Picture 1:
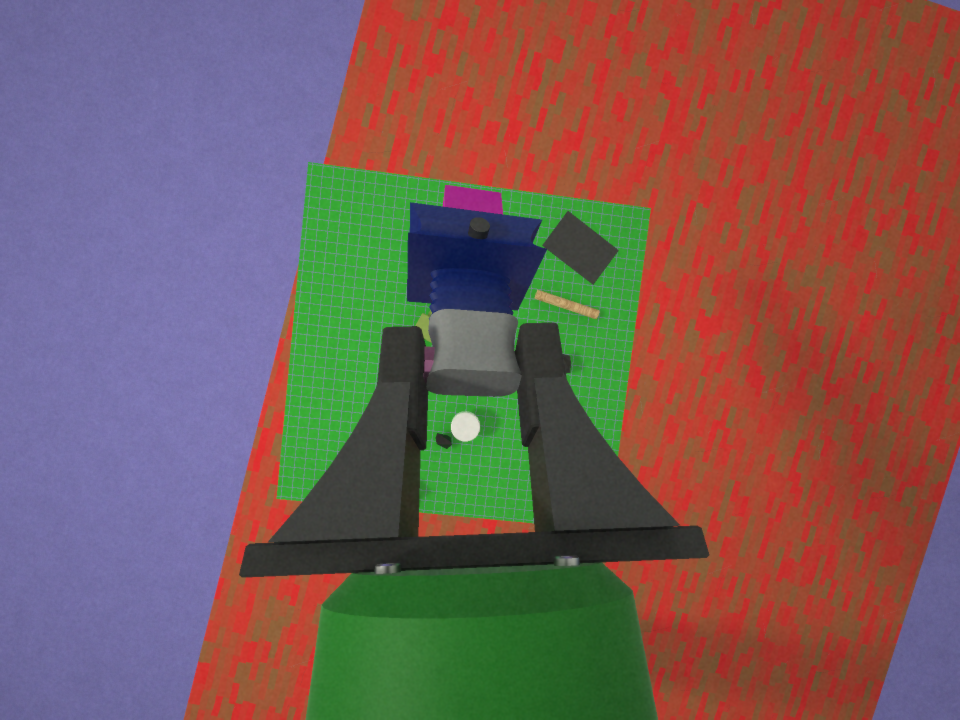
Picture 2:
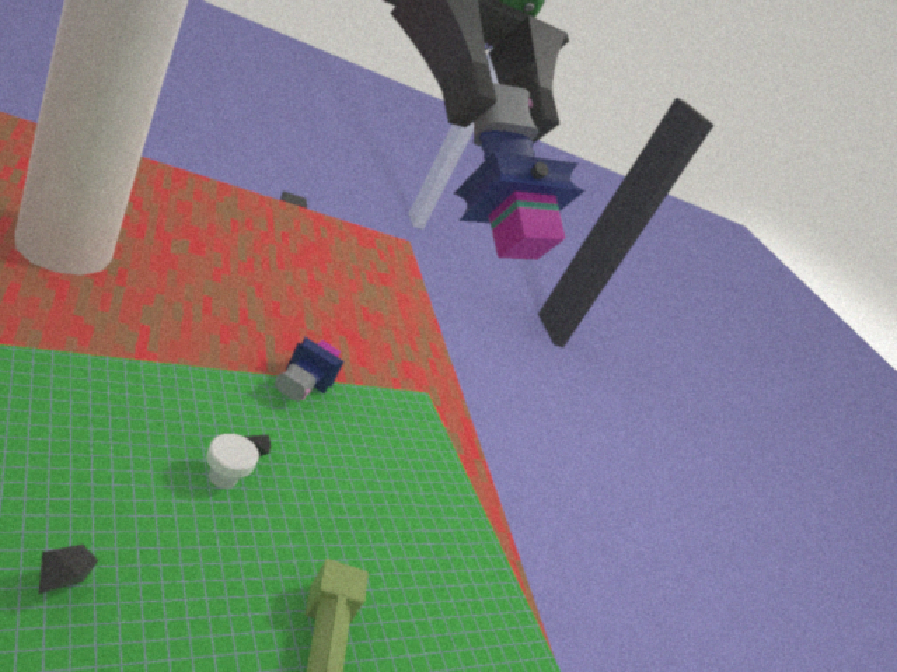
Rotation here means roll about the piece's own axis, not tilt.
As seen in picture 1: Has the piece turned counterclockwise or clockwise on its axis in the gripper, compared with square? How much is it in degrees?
10° clockwise

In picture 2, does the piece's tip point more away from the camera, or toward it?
toward

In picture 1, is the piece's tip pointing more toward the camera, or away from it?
away

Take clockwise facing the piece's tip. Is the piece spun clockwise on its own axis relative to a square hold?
no
